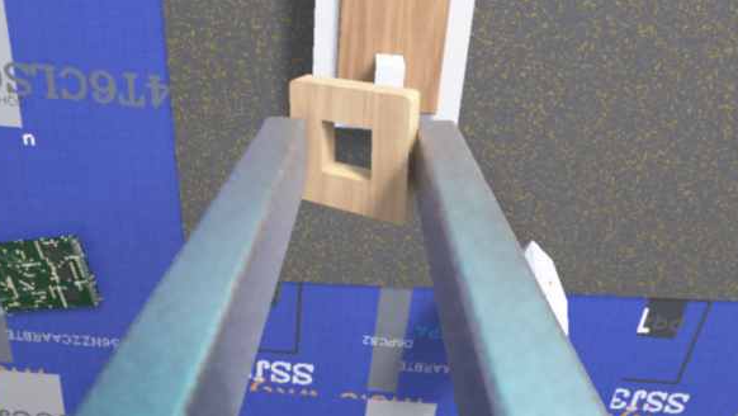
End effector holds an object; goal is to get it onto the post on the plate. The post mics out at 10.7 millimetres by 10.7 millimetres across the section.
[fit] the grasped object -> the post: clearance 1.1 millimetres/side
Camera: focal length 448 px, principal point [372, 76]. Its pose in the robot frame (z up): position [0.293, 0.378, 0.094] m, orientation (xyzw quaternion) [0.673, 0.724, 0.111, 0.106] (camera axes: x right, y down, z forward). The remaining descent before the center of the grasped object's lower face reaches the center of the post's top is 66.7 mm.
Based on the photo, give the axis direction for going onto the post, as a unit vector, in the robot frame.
[0.00, 0.00, -1.00]

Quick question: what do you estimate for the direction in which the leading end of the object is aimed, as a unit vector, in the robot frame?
[0.05, 0.41, -0.91]

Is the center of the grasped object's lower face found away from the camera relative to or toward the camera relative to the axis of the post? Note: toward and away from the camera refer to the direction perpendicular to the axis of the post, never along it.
Toward

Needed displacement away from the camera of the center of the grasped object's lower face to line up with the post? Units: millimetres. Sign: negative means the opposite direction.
+6.4

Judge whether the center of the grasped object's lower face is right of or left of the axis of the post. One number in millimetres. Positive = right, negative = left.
-9.6

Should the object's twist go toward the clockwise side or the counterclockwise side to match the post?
clockwise

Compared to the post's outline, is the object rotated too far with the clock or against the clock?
against

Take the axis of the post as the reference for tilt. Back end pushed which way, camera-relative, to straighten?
Away from the camera.

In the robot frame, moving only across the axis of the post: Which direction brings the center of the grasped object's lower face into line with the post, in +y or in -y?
+y

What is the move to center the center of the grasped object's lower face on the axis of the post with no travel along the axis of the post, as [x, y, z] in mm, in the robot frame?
[5.5, 10.1, 0.0]

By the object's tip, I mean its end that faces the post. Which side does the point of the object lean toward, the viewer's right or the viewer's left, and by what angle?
The viewer's right, 24°

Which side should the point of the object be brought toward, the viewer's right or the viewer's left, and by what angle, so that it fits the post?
The viewer's left, 24°

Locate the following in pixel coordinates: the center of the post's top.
[389, 79]

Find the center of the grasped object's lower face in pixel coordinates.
[358, 141]

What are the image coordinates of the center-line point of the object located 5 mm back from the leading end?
[348, 149]

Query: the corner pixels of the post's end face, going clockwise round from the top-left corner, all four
[376, 65], [404, 67], [402, 93], [374, 91]

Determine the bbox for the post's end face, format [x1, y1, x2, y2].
[374, 65, 404, 93]

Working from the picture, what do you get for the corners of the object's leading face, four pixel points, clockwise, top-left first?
[304, 73], [420, 89], [414, 212], [305, 185]

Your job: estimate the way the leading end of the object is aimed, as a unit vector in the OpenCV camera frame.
[0.41, -0.20, 0.89]

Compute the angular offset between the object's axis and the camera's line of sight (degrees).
33°

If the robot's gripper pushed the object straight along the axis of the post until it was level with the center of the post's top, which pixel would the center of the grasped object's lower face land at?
[364, 63]

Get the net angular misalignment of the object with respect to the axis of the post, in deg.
25°
